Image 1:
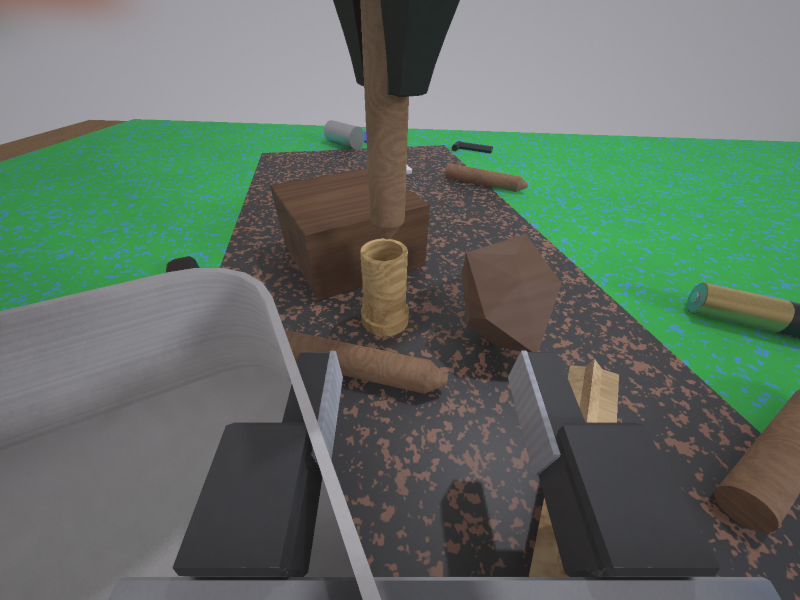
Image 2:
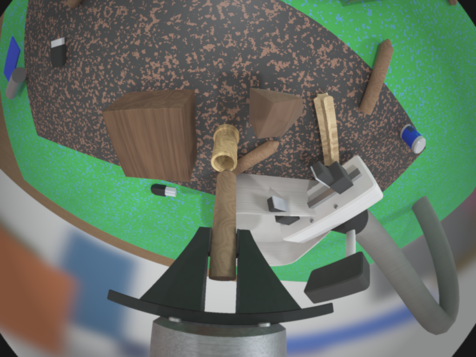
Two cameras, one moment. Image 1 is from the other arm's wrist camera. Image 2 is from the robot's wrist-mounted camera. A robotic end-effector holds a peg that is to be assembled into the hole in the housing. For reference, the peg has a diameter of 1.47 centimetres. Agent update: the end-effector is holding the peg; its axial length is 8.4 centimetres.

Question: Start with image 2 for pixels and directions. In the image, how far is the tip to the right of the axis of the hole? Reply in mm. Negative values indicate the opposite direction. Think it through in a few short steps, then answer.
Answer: Tip at [227, 170], hole at [223, 163]
Gap along the axis ≈ 8.3 mm
Pushed straight in, it lands at [227, 163]
Its miss has a component of 3.7 px to the right
Scale that way ≈ 1.19 px/mm
Offset = 3.7 / 1.19 = 3.1 mm
So: +3.1
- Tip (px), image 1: [387, 237]
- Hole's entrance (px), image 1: [384, 250]
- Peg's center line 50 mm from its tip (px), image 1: [386, 107]
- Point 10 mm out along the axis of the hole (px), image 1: [383, 231]
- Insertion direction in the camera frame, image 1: [-0.02, 0.75, 0.66]
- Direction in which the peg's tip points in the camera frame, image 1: [-0.02, 0.75, 0.66]
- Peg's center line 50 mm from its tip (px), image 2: [224, 225]
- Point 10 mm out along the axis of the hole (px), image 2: [223, 171]
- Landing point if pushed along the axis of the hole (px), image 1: [387, 253]
